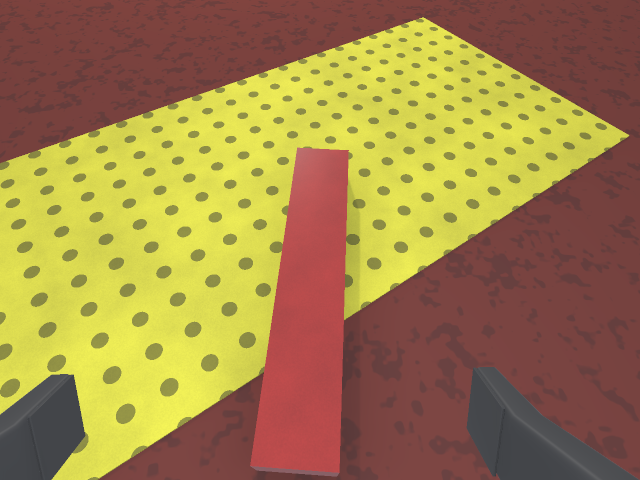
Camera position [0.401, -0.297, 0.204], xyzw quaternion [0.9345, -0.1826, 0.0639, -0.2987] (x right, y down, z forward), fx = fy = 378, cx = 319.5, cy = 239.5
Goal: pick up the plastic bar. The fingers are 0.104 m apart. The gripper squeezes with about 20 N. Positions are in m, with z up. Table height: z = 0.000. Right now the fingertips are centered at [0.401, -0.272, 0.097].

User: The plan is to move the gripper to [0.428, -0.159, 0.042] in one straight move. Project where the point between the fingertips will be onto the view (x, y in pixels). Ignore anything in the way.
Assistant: [267, 207]

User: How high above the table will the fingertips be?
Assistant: 0.042 m

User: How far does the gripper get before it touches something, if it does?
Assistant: All the way

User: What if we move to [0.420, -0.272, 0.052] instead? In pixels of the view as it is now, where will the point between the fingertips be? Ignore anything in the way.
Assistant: [335, 409]

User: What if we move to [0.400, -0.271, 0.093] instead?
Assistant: [274, 401]

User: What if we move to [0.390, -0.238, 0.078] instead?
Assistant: [220, 332]

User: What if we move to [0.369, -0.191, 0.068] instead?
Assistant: [151, 261]

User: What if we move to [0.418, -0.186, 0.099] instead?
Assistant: [248, 170]

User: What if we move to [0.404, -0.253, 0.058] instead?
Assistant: [278, 373]

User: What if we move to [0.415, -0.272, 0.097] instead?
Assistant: [325, 381]
